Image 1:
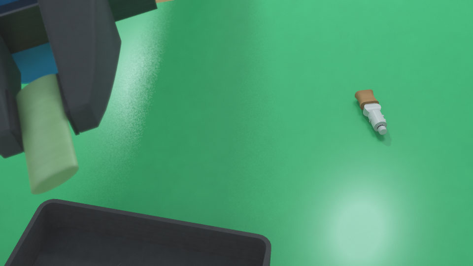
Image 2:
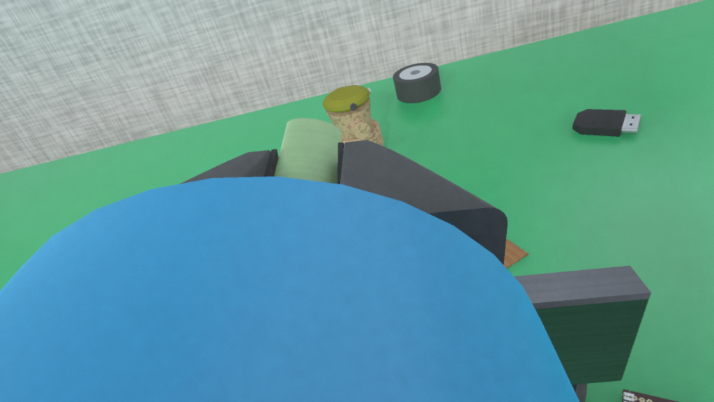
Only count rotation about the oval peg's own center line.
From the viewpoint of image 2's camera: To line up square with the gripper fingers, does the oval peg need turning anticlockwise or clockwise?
anticlockwise

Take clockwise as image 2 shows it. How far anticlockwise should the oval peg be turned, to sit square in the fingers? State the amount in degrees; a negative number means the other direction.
17

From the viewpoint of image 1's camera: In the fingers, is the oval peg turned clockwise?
no
